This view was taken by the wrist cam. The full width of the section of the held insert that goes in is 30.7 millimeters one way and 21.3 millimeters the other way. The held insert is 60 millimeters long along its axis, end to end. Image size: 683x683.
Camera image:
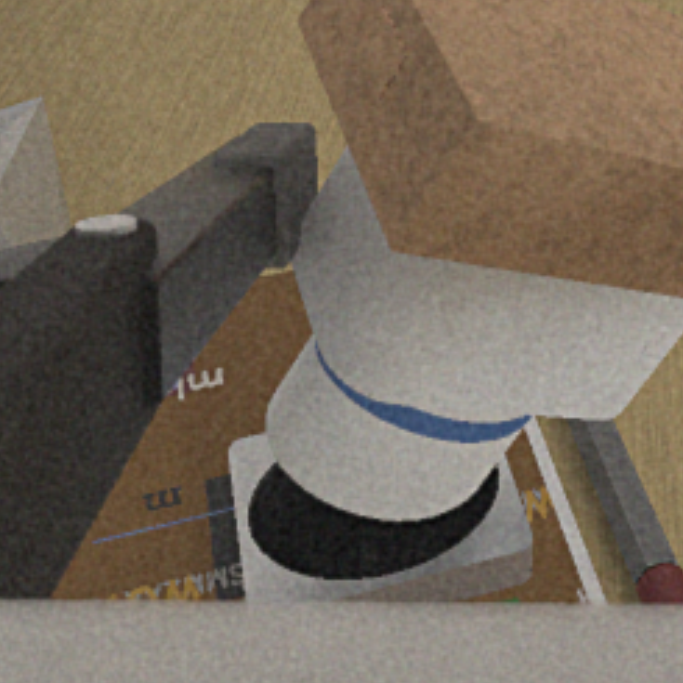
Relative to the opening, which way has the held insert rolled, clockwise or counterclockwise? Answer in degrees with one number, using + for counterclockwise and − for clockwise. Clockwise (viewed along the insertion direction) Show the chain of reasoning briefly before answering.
Across its tip, its midline runs from (269, 441) to (468, 451)
Matched to the opening, that would run from (267, 430) to (472, 462)
So it's rolled about 6° counterclockwise
So: 6
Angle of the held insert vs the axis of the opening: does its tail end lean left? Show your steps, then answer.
Tip at (374, 446)
50 mm back along its center line: (589, 137)
If it were straight, that would be at (353, 120)
The difference has a component of 239.8 px right
At about 9.46 px/mm, that's 239.8 / 9.46 = 25.3 mm
Its tail end leans asin(25.3 / 50) = 30° that way, so its tip points left
So: no
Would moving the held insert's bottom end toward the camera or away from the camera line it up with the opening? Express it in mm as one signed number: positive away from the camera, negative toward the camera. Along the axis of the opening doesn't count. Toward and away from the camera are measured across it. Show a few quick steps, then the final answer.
Tip at (374, 446), opening at (375, 492)
Gap along the axis ≈ 12.1 mm
Pushed straight in, it lands at (378, 510)
Its miss has a component of 18.7 px toward the camera
Scale that way ≈ 6.92 px/mm
Offset = 18.7 / 6.92 = 2.7 mm
So: 2.7
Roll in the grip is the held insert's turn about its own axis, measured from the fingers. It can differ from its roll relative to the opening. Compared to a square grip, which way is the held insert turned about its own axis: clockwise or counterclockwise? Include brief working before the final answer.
Across its tip, its midline runs from (269, 441) to (468, 451)
Square in the fingers, that would run from (269, 395) to (476, 496)
So it's rolled about 27° counterclockwise
So: counterclockwise
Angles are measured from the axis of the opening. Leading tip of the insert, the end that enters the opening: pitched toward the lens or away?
Toward the lens
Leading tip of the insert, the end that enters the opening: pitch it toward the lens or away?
Away
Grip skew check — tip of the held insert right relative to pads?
no
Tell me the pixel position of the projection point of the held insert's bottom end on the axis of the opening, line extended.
(371, 428)
